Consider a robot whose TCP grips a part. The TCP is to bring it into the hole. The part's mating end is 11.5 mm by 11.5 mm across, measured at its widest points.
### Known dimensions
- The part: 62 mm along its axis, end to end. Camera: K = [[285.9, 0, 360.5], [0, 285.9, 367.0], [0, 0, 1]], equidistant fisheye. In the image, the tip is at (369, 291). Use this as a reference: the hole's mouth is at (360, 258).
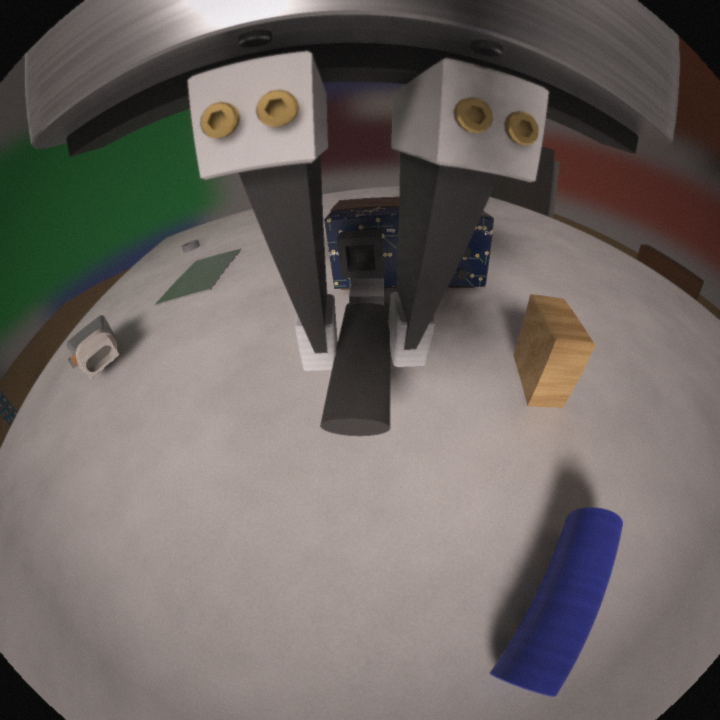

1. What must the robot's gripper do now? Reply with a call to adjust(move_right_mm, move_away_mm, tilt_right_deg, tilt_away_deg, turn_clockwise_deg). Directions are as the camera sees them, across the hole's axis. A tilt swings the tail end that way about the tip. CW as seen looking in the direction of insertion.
adjust(-5.4, -5.2, 0, 0, -2)
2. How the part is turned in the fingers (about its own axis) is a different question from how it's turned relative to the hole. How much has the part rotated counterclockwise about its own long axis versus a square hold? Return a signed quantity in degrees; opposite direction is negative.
3
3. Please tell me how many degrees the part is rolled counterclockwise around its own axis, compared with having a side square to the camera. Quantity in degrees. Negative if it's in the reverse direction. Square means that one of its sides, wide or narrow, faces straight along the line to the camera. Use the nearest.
8
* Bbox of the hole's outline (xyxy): [345, 244, 375, 271]
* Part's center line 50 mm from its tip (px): (359, 386)
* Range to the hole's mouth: 12.6 cm
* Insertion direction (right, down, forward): [0.07, -0.67, 0.74]
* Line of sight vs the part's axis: 27°
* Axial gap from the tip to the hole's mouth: 20.2 mm
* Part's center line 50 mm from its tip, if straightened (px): (359, 386)
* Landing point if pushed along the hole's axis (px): (371, 270)
